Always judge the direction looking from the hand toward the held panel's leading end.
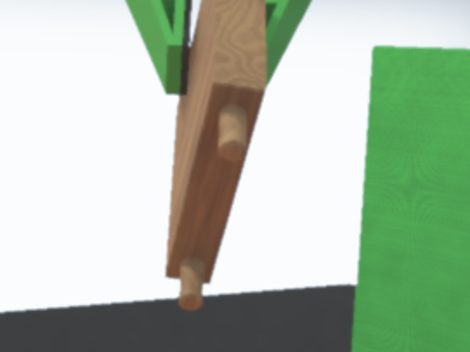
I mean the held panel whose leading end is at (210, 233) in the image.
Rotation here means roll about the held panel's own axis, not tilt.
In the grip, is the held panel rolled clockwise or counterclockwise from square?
counterclockwise

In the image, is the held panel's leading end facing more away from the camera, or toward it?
toward

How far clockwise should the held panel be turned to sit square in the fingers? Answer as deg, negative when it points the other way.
8
